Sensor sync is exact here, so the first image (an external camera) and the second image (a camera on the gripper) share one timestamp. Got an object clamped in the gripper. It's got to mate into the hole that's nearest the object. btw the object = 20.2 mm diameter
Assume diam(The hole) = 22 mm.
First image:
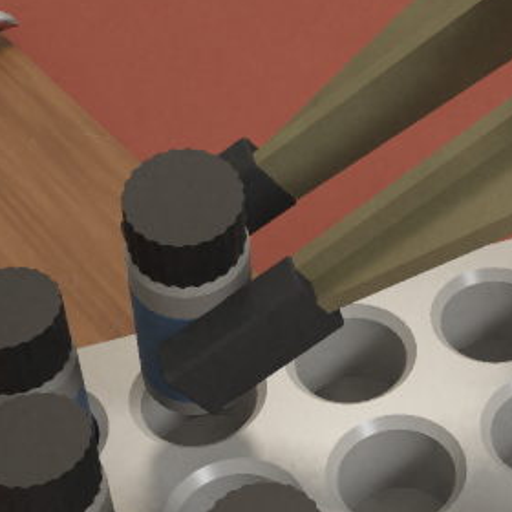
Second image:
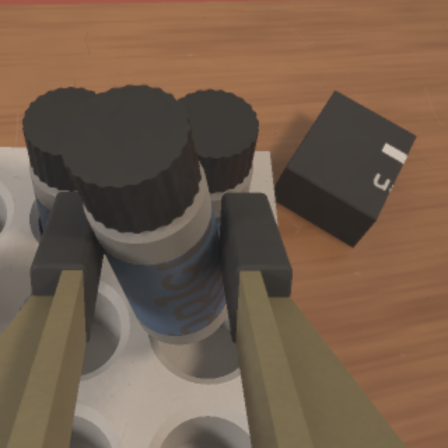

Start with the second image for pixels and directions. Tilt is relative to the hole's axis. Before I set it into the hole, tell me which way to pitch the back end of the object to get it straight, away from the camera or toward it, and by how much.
Away from the camera by 2.0°

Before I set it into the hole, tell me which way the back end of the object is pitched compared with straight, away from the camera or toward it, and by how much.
Toward the camera by 2.0°

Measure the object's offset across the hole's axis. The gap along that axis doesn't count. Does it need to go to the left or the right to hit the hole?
right

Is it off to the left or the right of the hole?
left
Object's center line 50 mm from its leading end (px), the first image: (184, 215)
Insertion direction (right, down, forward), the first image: [-0.05, 0.76, 0.65]
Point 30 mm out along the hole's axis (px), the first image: (181, 285)

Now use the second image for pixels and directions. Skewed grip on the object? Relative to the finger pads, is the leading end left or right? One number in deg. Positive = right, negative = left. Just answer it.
10.6
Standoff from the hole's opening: 12.6 mm

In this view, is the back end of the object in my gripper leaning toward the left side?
Yes

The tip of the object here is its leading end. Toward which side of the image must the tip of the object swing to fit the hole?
Left
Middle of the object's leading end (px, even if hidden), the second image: (183, 303)
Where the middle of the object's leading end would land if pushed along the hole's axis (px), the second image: (181, 328)
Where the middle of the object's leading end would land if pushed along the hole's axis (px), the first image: (205, 414)
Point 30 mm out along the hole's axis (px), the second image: (217, 260)

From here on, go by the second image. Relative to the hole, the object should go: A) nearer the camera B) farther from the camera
B

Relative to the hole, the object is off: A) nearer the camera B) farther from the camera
A
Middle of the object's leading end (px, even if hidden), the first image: (199, 370)
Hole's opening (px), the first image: (198, 393)
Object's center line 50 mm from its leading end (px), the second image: (132, 156)
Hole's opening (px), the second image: (205, 328)
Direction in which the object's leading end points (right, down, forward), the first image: [-0.13, 0.63, 0.77]
